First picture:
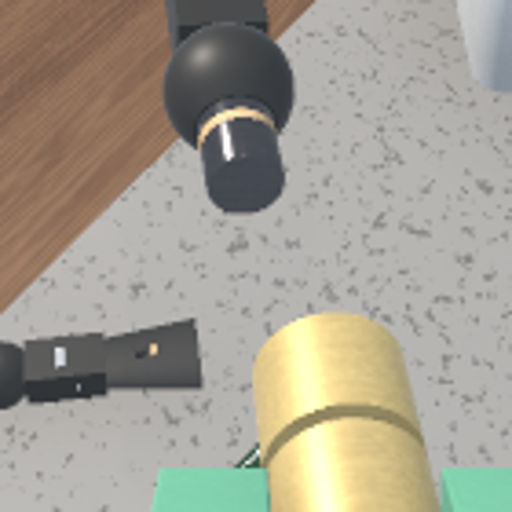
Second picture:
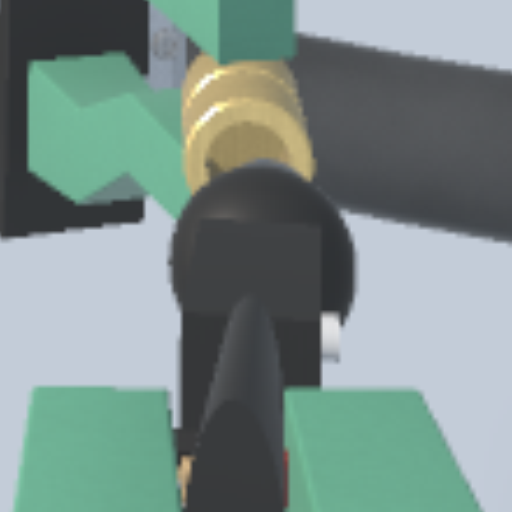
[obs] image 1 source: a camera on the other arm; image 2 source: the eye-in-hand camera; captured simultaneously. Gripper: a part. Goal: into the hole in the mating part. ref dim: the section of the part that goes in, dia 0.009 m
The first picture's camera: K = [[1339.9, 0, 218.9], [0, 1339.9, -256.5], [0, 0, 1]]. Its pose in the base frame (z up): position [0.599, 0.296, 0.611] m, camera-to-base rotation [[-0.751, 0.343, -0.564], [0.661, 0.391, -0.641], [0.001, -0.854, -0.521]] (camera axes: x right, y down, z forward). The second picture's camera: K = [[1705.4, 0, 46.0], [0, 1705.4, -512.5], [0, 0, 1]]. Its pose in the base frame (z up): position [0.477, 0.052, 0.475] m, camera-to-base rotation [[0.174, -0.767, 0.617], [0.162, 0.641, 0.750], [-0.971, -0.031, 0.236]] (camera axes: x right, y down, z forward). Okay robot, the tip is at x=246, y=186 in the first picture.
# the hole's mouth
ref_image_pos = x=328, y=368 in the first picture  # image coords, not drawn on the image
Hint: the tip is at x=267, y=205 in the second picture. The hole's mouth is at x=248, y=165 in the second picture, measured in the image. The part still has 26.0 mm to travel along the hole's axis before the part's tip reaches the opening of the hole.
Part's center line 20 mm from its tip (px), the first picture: x=224, y=67
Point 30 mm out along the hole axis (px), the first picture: x=292, y=158
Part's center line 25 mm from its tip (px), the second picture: x=258, y=305
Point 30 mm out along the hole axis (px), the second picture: x=264, y=282
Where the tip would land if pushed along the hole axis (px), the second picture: x=253, y=114
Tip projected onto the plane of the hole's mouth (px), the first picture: x=268, y=374

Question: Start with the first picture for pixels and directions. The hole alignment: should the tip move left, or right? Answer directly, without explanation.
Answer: Right

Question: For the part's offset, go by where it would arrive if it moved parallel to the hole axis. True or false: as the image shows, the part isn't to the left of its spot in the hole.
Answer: False

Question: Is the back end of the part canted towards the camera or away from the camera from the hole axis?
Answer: Towards

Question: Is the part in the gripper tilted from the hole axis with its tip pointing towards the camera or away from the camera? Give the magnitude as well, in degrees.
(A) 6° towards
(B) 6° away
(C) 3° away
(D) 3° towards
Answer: B
